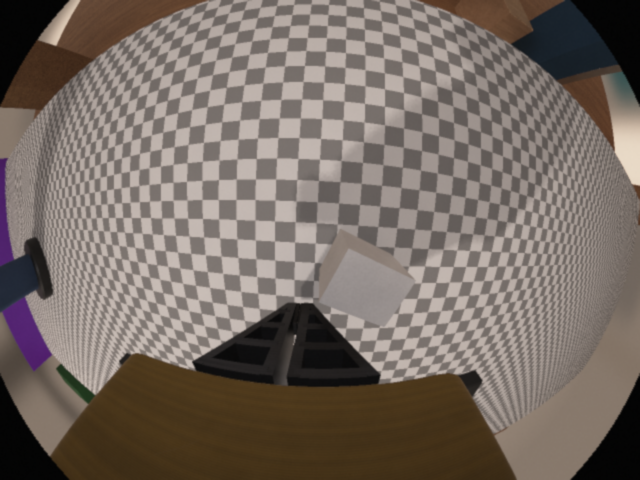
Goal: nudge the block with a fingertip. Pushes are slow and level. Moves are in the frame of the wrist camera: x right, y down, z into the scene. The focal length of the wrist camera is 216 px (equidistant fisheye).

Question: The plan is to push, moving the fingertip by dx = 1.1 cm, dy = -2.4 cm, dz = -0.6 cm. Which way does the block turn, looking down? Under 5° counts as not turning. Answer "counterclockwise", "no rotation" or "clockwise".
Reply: clockwise
